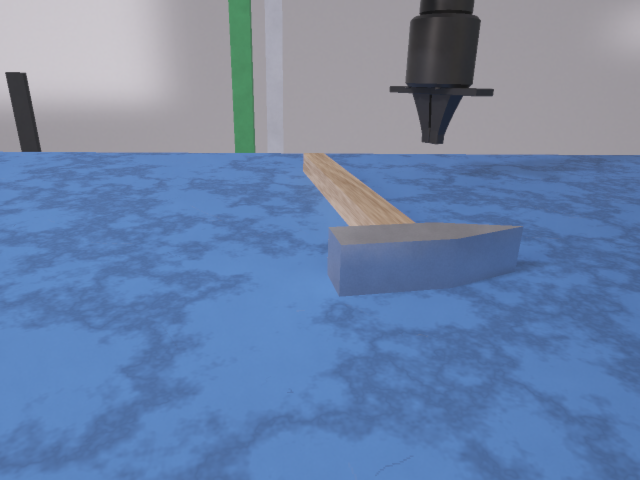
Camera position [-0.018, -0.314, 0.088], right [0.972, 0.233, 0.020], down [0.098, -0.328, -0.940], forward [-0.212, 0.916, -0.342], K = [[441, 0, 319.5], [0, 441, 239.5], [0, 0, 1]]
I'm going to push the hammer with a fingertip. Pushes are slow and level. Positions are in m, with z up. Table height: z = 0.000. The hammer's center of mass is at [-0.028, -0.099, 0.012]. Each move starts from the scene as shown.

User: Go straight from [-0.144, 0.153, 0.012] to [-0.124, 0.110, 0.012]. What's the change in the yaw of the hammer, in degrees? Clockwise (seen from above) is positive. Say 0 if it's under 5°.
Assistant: 0

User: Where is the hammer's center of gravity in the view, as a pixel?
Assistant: [396, 241]

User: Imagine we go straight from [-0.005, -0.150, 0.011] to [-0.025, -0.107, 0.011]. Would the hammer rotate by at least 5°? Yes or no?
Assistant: No

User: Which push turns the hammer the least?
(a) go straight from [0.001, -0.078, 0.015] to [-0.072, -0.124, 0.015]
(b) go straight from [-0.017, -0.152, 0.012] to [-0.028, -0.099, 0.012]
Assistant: (b)
